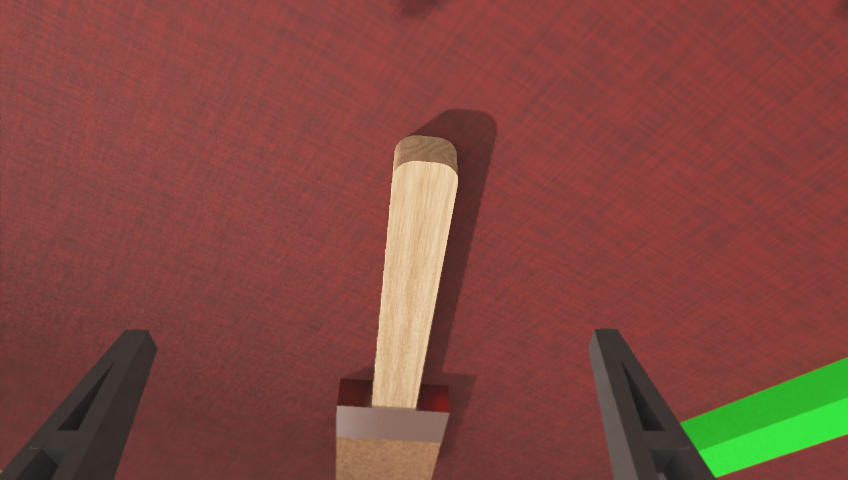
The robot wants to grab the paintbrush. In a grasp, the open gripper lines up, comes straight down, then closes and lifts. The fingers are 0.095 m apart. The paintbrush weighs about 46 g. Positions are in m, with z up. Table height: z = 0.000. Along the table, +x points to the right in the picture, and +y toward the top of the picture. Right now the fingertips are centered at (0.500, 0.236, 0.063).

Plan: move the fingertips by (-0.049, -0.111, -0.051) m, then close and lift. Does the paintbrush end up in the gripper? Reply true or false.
false
